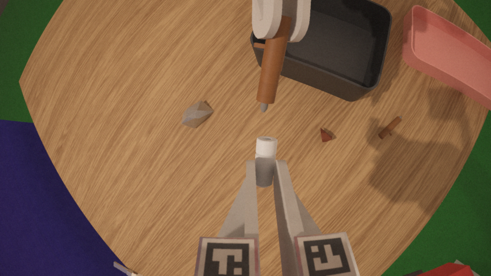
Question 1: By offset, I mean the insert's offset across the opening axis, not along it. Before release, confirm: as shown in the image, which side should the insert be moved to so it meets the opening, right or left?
Right
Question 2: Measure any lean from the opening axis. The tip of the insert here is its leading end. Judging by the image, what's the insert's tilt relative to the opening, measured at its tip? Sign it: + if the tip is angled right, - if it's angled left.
-6°
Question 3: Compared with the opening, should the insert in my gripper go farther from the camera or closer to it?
It should go closer to the camera.
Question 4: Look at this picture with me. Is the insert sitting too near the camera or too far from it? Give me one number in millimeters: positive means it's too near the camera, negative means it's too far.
-5 mm
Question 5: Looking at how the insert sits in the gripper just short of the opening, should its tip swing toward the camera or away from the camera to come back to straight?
Its tip should swing 11° toward the camera.
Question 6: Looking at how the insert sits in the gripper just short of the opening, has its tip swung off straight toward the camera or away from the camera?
Its tip has swung 11° away from the camera.
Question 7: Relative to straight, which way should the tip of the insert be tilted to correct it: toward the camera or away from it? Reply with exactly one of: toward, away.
toward
